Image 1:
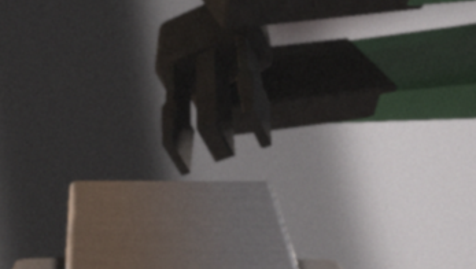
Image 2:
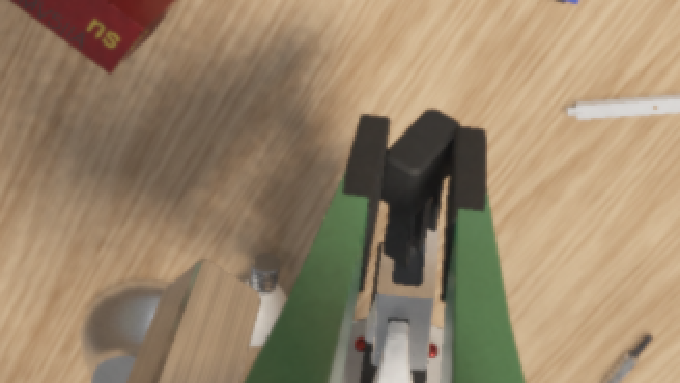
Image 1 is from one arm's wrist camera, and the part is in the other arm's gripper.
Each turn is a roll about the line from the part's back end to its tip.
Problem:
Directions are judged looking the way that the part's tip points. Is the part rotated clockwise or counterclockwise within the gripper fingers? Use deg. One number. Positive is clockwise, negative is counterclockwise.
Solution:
29
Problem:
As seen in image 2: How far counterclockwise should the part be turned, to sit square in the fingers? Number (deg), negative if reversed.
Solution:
29
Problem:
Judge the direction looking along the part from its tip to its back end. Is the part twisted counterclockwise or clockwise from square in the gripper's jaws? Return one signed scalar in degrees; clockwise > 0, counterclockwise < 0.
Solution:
-29
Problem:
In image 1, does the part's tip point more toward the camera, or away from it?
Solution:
Toward
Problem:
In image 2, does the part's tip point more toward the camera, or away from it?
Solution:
Away
